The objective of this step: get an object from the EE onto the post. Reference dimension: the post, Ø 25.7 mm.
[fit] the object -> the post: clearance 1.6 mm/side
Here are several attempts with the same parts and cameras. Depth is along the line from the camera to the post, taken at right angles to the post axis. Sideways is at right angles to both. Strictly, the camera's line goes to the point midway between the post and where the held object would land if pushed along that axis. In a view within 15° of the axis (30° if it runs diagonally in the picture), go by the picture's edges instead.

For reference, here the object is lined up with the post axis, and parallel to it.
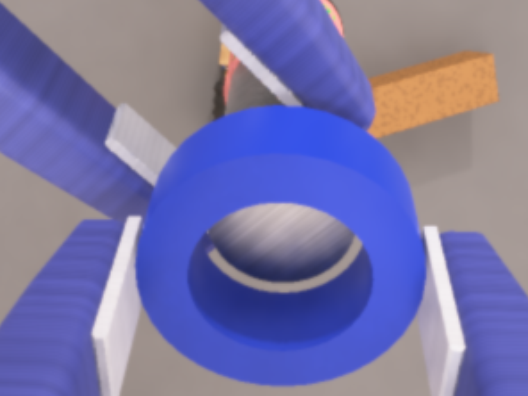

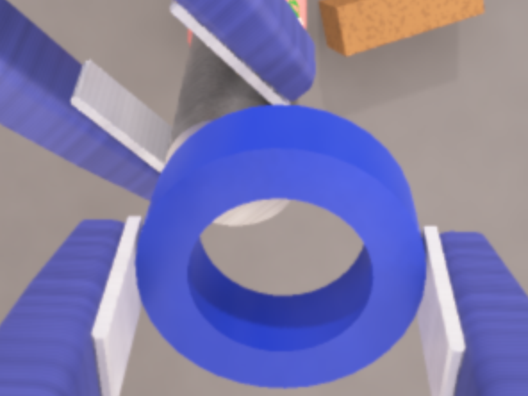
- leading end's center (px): (282, 227)

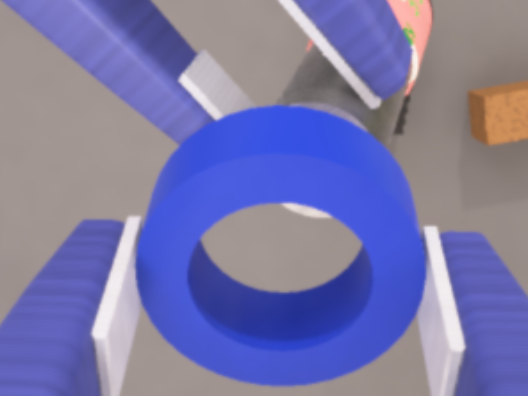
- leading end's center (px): (281, 225)

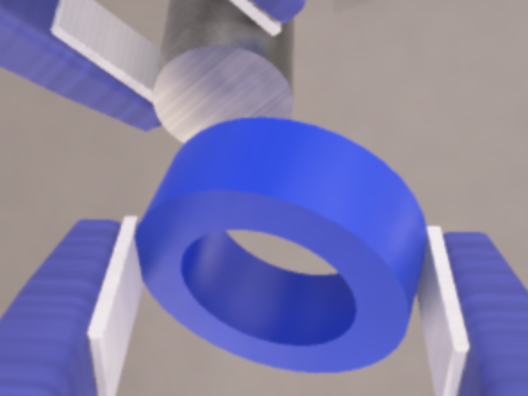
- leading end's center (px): (294, 219)

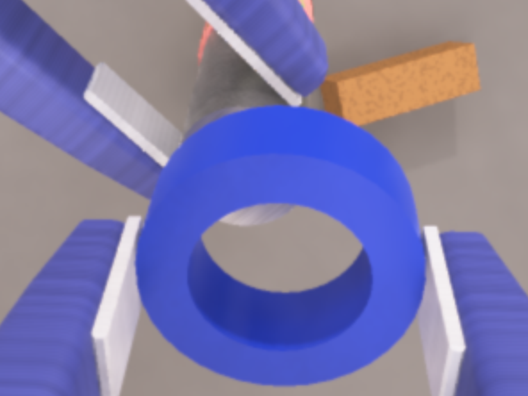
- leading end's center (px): (282, 225)

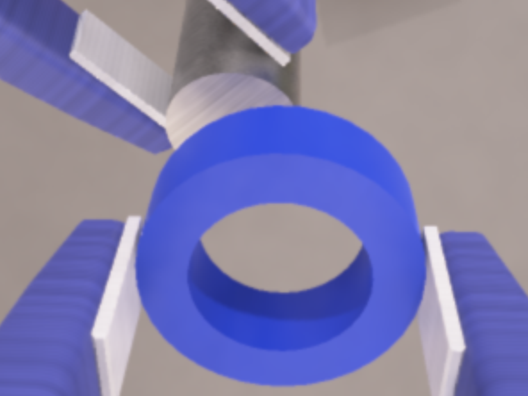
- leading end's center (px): (281, 225)

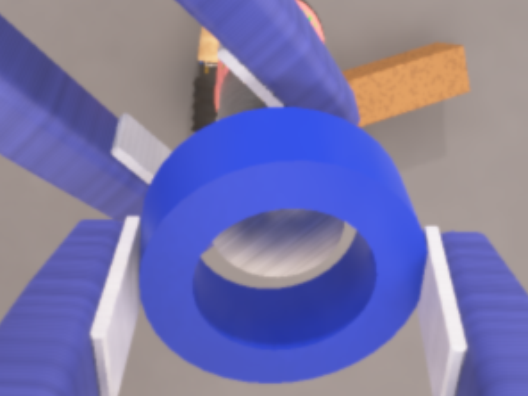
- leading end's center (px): (275, 224)
